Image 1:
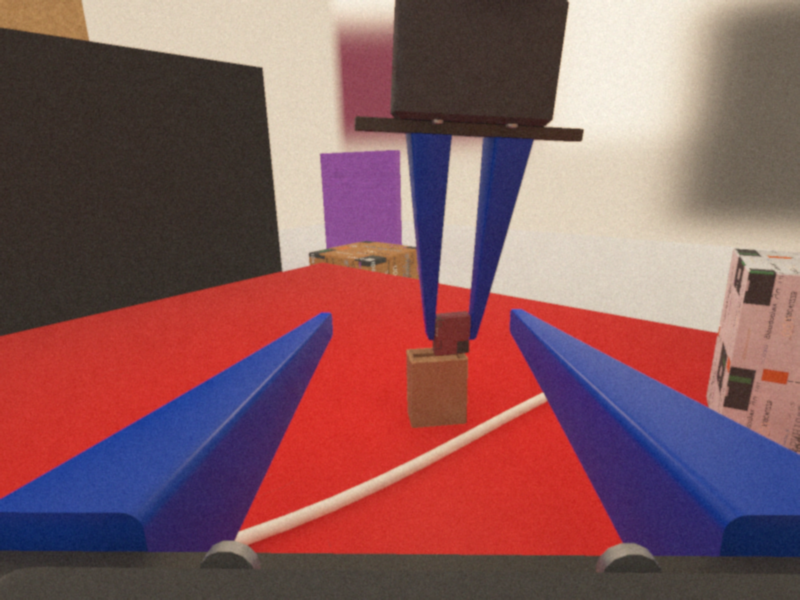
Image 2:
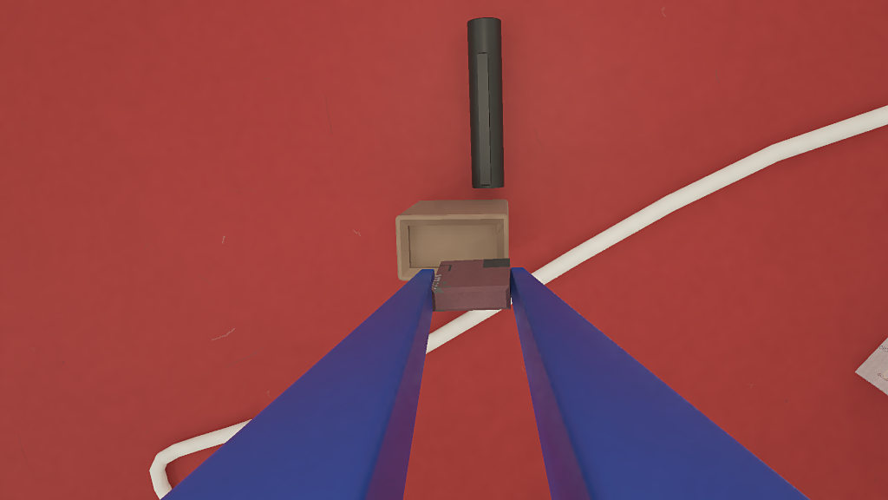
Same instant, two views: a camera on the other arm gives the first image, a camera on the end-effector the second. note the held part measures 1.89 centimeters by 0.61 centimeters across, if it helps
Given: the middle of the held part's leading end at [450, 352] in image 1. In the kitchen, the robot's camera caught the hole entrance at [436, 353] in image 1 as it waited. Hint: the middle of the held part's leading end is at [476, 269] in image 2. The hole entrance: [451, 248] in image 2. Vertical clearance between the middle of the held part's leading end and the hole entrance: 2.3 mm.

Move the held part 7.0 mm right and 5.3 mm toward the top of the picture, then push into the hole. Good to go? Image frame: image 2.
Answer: Not yet. That move goes the wrong way. Tilt the held part's rear end 5.5° toward the top of the picture, pivoting on its leading end. Twist it 2.6° clockwise, as seen from its rear end. Shift the held part 7.0 mm left and 5.3 mm toward the top of the picture. Then slide it straight in.

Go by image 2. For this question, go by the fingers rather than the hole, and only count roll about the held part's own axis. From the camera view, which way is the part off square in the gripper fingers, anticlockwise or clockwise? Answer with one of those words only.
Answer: anticlockwise

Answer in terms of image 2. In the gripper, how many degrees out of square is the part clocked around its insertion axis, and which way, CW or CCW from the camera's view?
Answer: 2.8° CCW

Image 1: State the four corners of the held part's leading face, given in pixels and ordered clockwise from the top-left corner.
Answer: [434, 352], [464, 349], [466, 353], [436, 356]

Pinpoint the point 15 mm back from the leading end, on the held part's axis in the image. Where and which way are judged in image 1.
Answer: [451, 328]

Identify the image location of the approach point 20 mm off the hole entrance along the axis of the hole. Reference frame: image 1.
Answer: [436, 319]

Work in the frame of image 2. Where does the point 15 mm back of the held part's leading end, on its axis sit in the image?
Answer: [472, 287]

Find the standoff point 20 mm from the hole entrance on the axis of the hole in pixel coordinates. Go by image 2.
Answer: [444, 263]

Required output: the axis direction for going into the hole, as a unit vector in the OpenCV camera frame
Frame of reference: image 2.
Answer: [0.11, -0.19, 0.98]

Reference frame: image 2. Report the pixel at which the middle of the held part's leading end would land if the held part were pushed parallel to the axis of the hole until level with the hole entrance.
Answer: [476, 267]

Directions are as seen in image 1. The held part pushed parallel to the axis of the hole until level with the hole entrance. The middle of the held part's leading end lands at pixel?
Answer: [450, 356]
